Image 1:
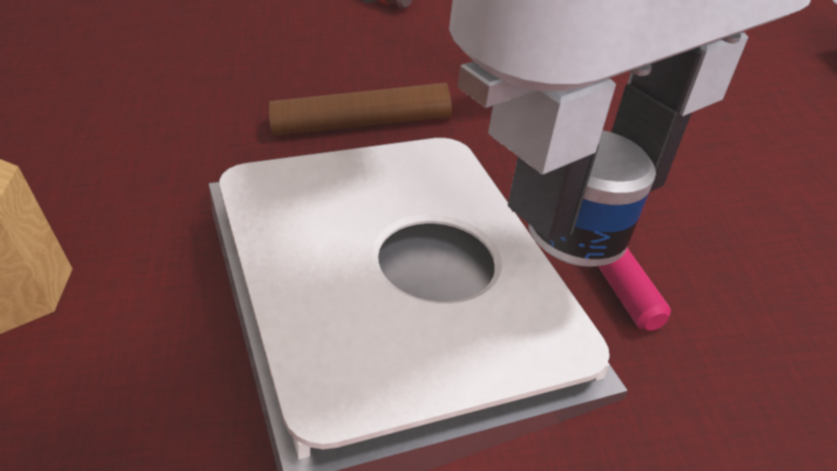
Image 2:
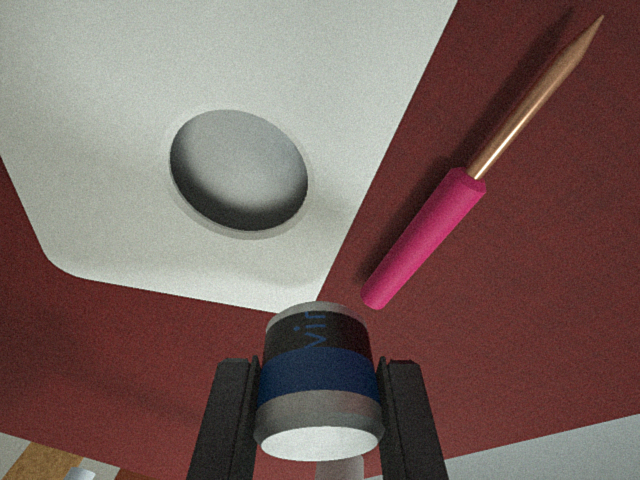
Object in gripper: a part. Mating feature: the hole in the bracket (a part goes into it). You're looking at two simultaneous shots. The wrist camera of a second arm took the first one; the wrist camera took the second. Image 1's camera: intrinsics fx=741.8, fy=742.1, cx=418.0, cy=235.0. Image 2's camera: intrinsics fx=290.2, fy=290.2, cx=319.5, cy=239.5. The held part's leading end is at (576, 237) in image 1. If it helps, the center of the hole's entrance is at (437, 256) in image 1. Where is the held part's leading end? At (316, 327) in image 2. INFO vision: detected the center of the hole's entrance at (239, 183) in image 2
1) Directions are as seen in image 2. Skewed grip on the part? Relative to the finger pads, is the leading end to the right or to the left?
left

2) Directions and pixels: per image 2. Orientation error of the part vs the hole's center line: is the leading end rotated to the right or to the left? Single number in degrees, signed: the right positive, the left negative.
-2.1

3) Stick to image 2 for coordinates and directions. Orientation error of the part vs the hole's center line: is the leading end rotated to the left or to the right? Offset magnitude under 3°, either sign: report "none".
none

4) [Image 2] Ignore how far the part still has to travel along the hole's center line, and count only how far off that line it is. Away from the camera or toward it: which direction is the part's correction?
Toward the camera.

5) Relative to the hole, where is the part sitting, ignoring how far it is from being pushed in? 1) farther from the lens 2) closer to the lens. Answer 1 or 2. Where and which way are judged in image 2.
1

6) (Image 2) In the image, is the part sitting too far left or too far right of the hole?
Right

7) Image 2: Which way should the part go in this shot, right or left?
It should go left.

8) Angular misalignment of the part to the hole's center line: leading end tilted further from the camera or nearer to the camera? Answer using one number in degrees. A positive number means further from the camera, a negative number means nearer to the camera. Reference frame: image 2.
0.6
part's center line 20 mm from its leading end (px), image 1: (593, 183)
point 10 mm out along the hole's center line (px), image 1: (440, 233)
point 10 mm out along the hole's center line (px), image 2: (230, 202)
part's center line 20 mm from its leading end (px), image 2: (318, 398)
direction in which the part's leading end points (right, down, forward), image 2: [-0.03, -0.66, 0.75]
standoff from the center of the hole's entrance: 24.7 mm
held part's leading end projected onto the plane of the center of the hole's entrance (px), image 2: (317, 267)
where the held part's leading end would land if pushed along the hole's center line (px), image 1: (558, 294)

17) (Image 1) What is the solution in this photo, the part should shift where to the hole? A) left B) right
A

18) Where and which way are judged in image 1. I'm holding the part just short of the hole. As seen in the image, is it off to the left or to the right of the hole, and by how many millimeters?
To the right, 41.3 mm
